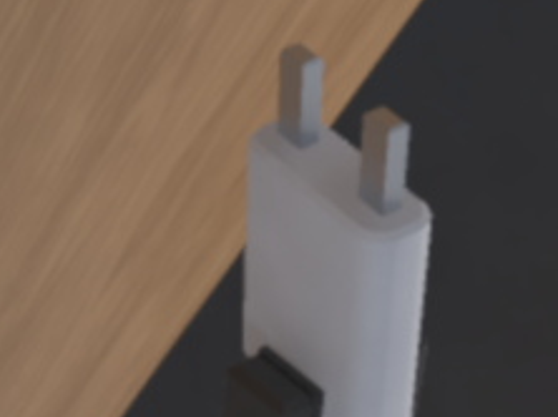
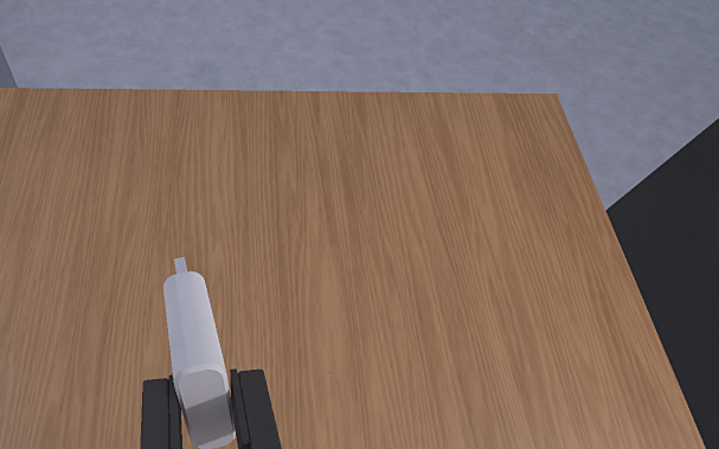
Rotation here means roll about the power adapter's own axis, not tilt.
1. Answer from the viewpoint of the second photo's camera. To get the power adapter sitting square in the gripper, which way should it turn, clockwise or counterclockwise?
clockwise
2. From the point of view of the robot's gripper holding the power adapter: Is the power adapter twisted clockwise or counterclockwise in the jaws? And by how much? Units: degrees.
5° counterclockwise
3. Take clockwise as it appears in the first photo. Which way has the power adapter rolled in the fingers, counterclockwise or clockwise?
clockwise
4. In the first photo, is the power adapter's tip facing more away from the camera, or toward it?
toward
